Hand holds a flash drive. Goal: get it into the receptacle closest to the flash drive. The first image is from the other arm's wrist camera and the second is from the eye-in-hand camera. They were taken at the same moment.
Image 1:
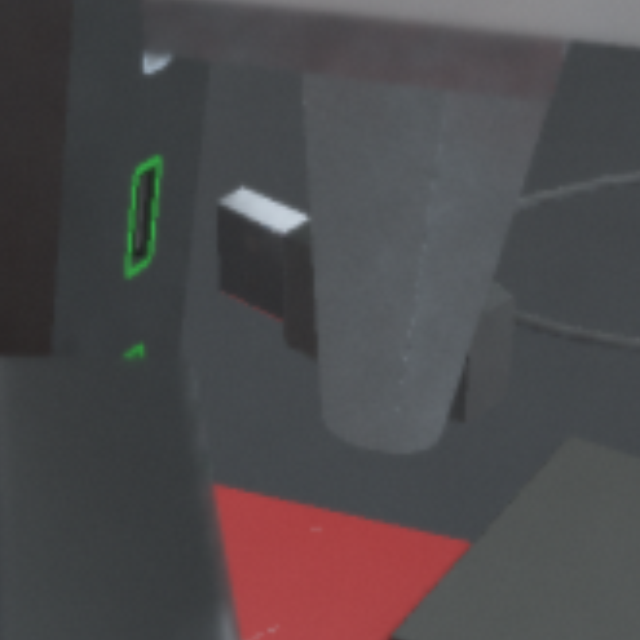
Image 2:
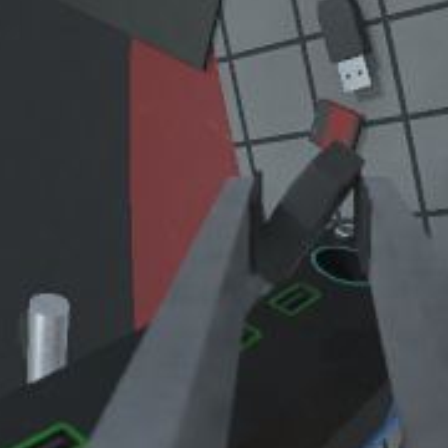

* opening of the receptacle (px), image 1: (143, 216)
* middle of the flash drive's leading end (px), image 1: (230, 239)
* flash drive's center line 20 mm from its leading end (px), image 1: (362, 301)
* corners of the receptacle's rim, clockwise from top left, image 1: (137, 174), (157, 162), (148, 257), (128, 270)
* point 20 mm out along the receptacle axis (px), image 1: (294, 258)
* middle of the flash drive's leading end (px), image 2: (247, 298)
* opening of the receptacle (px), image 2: (231, 339)
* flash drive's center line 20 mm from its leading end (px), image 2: (294, 229)
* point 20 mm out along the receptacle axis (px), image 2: (249, 260)
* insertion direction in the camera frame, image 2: [-0.22, 0.93, 0.28]
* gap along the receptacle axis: 12.7 mm
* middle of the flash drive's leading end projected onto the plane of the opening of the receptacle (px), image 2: (236, 347)
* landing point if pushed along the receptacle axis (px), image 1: (134, 212)

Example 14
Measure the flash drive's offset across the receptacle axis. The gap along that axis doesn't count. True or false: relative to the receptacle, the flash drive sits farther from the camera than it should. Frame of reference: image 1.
False

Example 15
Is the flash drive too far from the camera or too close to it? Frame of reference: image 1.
Too close to the camera, by 2.6 mm.

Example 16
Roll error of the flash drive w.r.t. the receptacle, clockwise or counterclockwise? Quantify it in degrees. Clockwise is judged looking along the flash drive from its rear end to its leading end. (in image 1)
counterclockwise, 12°

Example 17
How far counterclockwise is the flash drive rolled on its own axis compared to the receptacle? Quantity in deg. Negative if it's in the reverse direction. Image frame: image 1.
12

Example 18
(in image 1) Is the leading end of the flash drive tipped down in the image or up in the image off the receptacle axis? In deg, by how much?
up, 8°

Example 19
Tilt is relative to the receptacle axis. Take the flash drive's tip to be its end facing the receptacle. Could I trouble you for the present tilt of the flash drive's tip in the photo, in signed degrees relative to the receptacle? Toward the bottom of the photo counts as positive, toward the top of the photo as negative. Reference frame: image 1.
-8°

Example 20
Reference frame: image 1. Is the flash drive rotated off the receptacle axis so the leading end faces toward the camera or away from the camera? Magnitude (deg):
away, 16°

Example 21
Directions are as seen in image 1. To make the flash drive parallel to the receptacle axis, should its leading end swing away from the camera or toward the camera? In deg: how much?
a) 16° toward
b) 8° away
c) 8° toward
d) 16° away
a

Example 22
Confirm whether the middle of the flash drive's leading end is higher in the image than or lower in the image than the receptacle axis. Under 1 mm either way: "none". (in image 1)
none

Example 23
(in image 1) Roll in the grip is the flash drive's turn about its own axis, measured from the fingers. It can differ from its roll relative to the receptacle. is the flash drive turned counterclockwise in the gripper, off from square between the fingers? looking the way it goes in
no
